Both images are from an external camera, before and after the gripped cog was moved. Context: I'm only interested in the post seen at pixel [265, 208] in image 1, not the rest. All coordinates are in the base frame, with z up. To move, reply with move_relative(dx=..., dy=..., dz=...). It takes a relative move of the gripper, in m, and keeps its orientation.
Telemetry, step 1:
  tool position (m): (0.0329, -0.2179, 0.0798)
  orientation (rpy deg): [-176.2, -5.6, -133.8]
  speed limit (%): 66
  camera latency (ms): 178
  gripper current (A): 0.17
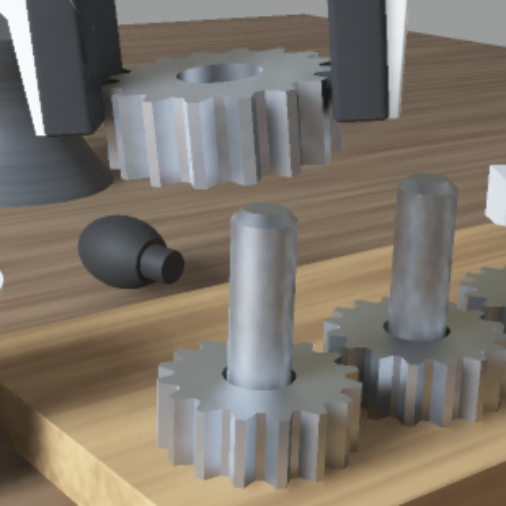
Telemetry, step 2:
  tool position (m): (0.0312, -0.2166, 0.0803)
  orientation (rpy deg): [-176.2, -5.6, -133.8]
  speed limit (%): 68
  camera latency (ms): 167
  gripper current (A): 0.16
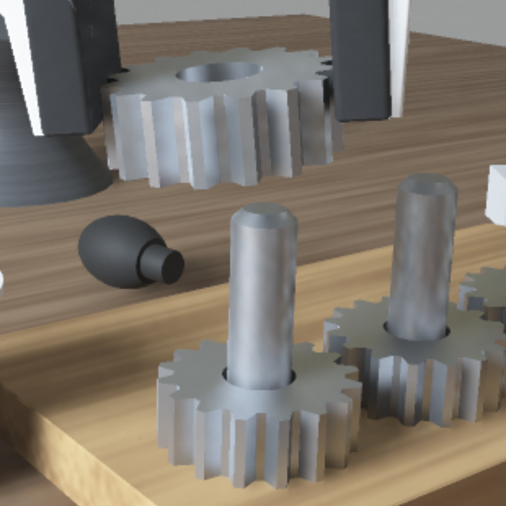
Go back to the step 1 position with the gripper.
move_relative(dx=0.0017, dy=-0.0013, dz=-0.0005)
